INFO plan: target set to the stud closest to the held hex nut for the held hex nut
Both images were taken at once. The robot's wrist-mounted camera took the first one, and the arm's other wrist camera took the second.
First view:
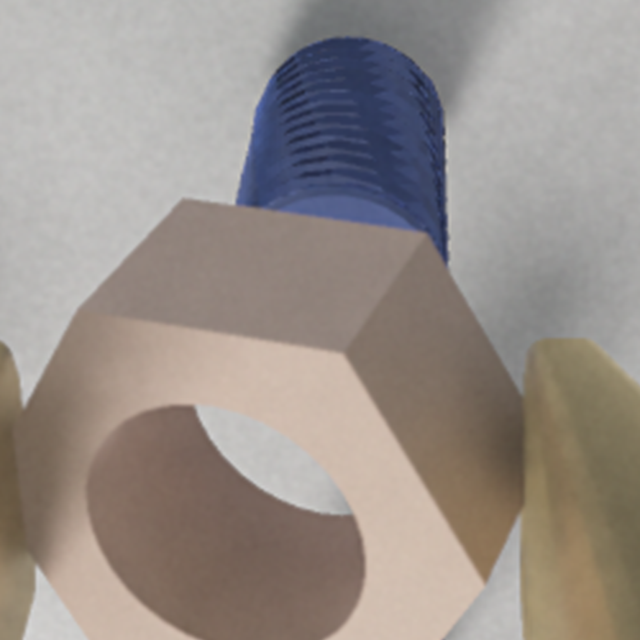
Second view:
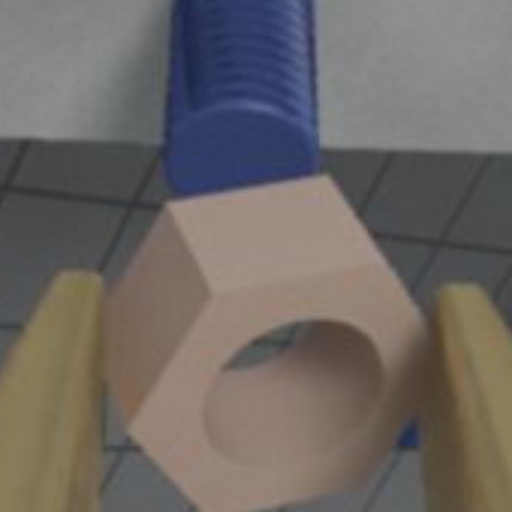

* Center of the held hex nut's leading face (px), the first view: (314, 401)
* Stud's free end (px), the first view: (335, 292)
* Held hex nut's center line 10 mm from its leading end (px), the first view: (225, 530)
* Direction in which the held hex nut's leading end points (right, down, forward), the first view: [0.32, -0.46, 0.83]
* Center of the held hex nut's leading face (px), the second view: (244, 300)
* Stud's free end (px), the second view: (240, 167)
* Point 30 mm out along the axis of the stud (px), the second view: (235, 474)
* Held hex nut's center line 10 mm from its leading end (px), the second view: (293, 393)
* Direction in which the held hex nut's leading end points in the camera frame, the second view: [-0.32, -0.55, 0.77]
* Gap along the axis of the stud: 13.4 mm
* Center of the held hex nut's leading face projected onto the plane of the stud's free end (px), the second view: (245, 178)
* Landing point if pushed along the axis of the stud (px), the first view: (326, 274)
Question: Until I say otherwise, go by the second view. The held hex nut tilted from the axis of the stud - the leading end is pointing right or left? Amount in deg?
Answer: 19° left
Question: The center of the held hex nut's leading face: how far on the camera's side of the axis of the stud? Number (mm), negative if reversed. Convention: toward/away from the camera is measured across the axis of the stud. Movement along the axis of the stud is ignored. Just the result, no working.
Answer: -1.1
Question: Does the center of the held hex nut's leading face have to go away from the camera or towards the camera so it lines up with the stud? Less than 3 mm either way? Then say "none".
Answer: none
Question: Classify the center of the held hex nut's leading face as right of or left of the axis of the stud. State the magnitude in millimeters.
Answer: 0.4 mm right
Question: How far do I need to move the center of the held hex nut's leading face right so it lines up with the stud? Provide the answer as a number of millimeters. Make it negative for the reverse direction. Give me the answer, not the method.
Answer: -0.4
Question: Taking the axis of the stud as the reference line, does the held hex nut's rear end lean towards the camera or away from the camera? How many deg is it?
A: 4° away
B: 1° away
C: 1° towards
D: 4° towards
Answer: D
